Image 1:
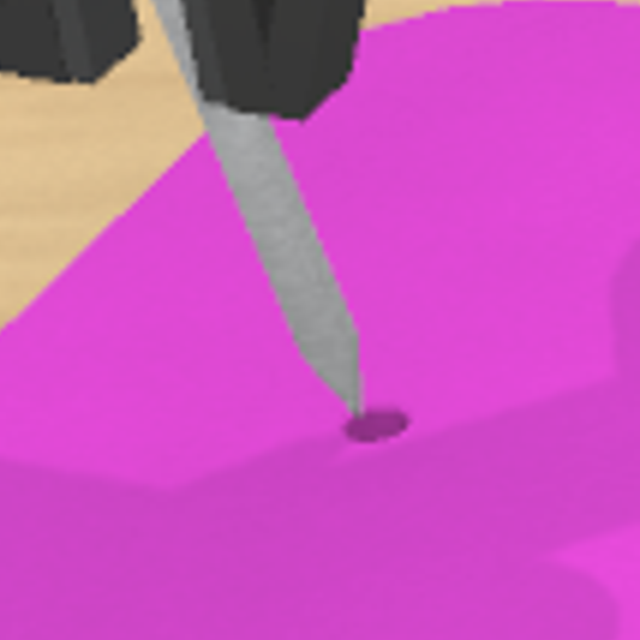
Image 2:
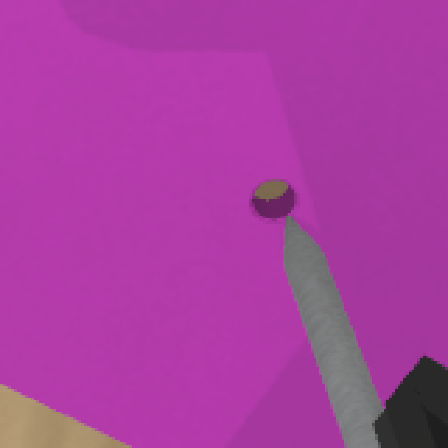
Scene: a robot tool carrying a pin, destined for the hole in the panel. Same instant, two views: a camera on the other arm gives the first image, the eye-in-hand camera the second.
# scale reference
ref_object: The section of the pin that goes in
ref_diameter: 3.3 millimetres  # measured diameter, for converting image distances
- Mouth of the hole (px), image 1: (375, 421)
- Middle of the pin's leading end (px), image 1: (358, 412)
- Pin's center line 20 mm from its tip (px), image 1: (239, 128)
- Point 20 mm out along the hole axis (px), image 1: (315, 110)
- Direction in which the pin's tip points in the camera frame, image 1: [0.19, 0.75, 0.63]
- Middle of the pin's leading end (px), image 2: (288, 218)
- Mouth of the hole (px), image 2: (274, 201)
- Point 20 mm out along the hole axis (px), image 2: (316, 345)
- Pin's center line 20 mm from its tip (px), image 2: (354, 401)
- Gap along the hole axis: 1.3 mm
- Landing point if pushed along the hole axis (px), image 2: (285, 209)
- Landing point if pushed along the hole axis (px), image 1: (361, 432)
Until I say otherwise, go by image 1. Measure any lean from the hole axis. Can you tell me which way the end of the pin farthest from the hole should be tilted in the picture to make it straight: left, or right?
Right
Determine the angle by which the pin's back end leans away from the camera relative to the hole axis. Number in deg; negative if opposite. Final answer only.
-4.4
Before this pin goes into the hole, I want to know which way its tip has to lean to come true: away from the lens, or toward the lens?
Toward the lens
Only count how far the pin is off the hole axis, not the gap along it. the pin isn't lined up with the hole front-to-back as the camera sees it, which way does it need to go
back, away from the camera
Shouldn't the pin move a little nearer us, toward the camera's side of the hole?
No
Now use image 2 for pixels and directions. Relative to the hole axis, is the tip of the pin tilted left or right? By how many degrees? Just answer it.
Left, 2.3 degrees
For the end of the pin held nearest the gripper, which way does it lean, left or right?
right
